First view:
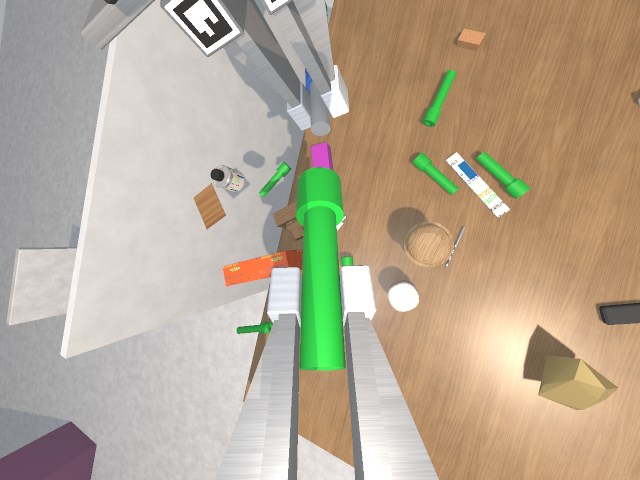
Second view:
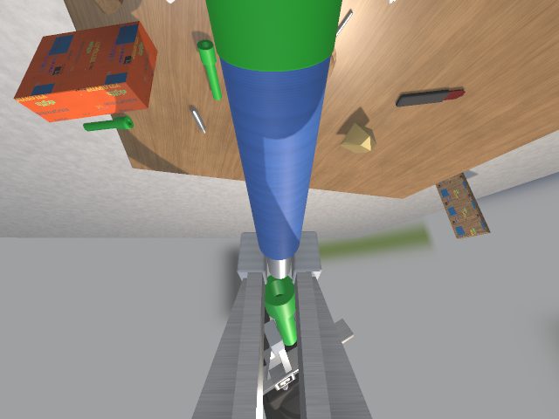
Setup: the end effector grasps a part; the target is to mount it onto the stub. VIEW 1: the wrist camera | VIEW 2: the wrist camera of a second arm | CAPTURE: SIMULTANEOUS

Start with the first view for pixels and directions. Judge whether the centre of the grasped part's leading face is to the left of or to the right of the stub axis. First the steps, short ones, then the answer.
Leading end at (319, 183), stub at (320, 129)
Gap along the axis ≈ 29.3 mm
Pushed straight on, it lands at (317, 128)
Its miss has a component of 3.4 px to the left
Scale that way ≈ 2.11 px/mm
Offset = 3.4 / 2.11 = 1.6 mm
Answer: left

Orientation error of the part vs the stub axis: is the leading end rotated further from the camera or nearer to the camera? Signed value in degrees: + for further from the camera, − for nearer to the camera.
16
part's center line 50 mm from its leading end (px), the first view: (321, 293)
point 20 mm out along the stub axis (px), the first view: (322, 165)
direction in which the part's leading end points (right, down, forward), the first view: [-0.01, -0.84, 0.54]
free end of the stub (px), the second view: (279, 268)
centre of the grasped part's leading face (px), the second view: (277, 288)
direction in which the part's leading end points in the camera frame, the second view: [-0.11, -0.76, -0.64]
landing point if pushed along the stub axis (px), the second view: (276, 270)

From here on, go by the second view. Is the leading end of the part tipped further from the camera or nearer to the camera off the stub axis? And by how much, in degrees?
further, 15°

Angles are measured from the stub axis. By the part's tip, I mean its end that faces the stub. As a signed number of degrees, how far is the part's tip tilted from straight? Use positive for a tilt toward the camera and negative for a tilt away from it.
-15°
